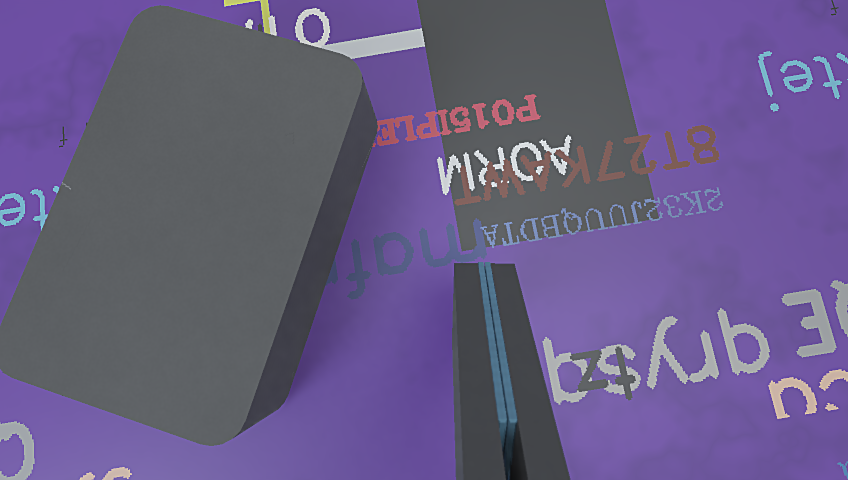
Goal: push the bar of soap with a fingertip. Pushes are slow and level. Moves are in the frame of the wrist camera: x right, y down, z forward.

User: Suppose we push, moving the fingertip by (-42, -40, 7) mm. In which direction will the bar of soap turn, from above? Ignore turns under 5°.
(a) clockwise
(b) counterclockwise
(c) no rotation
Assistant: b
